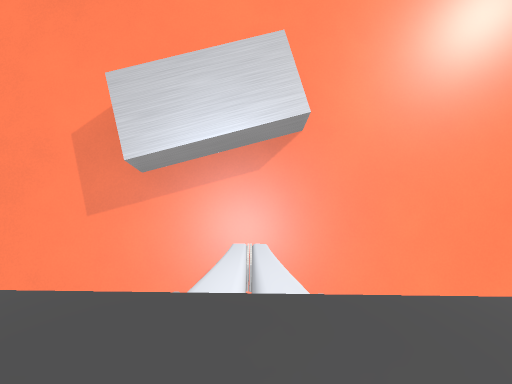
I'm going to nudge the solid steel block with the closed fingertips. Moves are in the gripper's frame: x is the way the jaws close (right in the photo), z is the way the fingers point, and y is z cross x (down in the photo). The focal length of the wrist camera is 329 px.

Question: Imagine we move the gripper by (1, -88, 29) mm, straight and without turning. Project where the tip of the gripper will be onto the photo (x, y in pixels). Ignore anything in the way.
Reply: (256, 32)

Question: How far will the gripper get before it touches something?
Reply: About 43 mm
